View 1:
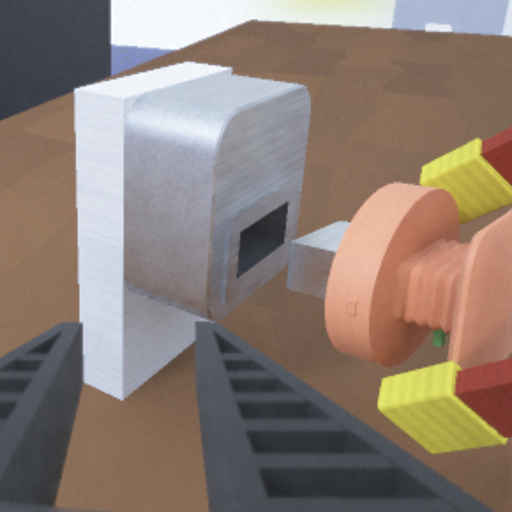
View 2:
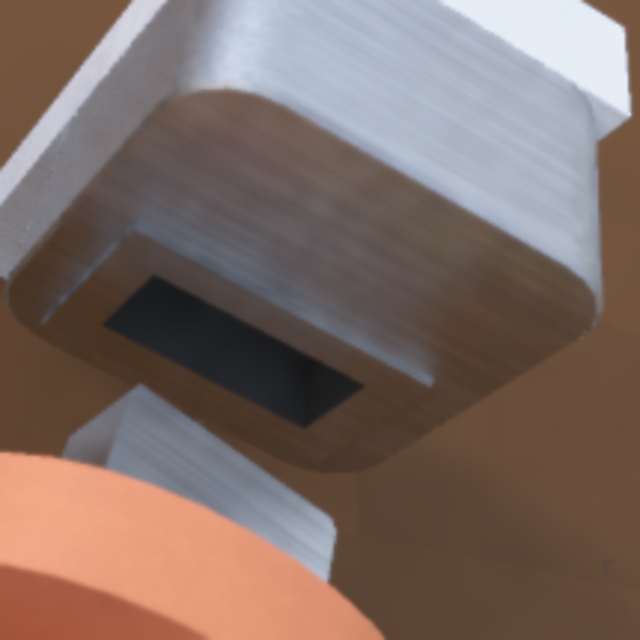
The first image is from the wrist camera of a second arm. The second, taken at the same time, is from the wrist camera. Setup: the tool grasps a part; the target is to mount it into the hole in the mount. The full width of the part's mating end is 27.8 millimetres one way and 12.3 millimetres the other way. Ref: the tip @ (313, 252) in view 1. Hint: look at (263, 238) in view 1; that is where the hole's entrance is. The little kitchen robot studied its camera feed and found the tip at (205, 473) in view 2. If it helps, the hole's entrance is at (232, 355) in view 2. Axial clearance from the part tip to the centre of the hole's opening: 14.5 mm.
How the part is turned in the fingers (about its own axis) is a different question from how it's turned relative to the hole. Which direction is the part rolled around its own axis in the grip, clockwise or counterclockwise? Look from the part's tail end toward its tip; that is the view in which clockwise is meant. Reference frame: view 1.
clockwise

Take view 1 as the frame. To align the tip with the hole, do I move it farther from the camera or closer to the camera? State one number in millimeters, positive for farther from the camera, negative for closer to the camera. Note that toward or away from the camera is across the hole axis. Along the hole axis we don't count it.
0

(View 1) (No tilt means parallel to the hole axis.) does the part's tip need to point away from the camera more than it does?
no

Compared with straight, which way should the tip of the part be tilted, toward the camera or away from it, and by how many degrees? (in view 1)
Toward the camera, 7°

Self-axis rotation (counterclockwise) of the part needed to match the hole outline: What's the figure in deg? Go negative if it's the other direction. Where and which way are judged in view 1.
6

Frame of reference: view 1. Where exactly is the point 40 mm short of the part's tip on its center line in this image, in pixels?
(472, 288)

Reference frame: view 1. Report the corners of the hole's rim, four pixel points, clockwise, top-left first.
(240, 232), (288, 200), (284, 243), (236, 279)

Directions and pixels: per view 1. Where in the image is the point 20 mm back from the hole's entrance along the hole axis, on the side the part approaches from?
(333, 257)

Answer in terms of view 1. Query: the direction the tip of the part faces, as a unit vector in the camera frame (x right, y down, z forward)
[-0.76, -0.19, 0.62]

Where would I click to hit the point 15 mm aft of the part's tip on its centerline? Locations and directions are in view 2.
(168, 606)

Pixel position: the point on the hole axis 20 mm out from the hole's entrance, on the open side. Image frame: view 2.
(194, 521)

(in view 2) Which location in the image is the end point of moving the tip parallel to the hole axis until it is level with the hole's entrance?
(231, 356)

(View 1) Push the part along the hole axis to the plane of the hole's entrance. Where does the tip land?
(263, 238)
